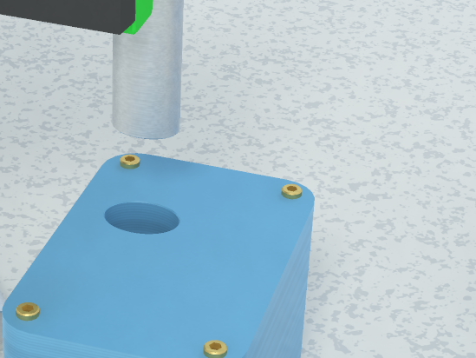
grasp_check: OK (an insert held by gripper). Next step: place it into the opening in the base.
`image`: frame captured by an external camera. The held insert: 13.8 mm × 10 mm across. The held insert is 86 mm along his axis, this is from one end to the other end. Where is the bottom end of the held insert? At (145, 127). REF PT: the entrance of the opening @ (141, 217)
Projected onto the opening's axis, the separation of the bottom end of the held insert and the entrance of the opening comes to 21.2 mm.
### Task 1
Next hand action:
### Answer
It's lined up and straight, so slide it straight in.

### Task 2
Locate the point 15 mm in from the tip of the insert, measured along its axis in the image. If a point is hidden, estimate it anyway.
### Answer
(147, 59)

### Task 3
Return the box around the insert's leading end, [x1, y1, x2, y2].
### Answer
[112, 114, 179, 140]

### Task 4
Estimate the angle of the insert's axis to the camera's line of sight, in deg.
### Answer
61

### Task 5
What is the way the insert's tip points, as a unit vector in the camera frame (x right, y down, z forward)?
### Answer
[-0.06, 0.86, 0.51]

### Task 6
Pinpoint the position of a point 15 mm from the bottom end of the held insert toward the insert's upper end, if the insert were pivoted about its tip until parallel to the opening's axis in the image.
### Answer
(147, 59)

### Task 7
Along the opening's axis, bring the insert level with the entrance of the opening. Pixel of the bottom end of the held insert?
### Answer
(143, 217)

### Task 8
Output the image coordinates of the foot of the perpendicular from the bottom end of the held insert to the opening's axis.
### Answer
(143, 126)
